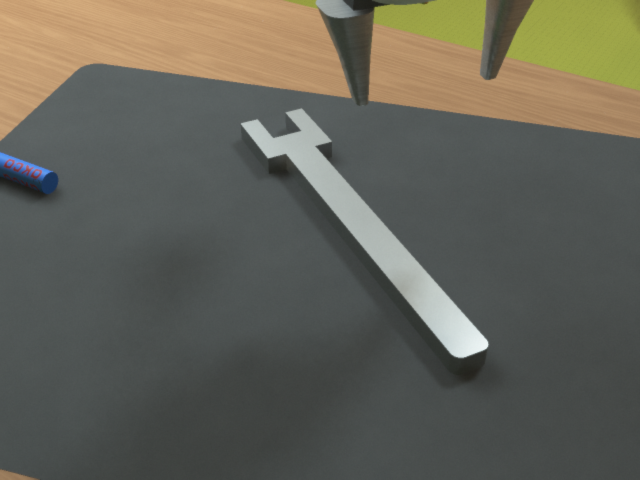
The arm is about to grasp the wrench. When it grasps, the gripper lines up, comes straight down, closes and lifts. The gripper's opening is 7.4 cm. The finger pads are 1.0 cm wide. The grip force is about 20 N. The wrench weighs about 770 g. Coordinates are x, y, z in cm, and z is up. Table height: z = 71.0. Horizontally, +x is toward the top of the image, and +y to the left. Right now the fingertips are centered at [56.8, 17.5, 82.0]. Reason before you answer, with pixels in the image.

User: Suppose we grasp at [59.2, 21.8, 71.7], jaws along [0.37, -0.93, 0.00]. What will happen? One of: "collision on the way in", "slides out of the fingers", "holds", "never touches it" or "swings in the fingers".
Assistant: Open fingertips: [293, 222] and [395, 197]
Their height above the table: 0.7 cm
Way in: clear.
The fingers overlap it by 0.7 cm from their tips.
Width at the pads: 2.3 cm
Once gripped, the pads press on it about 5° from head-on.
Weight: about 770 g
Center of mass: [346, 211], 0.2 cm horizontally from the middle of where it's gripped
The pads can hold that.
Answer: holds
